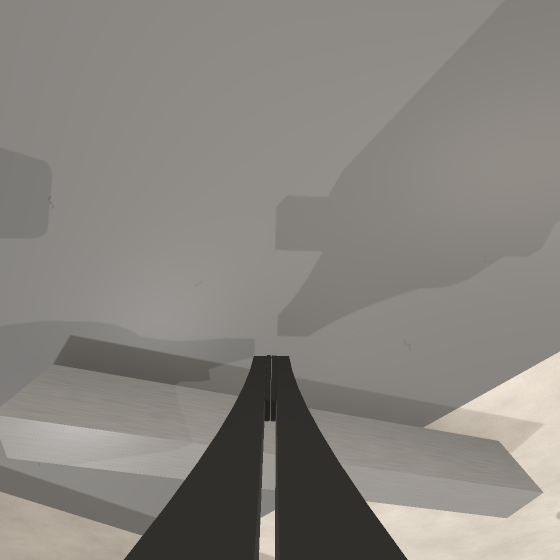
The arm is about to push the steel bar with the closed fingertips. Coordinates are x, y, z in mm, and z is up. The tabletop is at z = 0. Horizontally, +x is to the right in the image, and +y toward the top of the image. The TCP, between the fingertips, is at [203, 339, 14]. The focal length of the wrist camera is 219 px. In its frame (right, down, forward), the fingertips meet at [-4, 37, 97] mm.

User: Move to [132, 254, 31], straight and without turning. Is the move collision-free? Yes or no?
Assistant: No
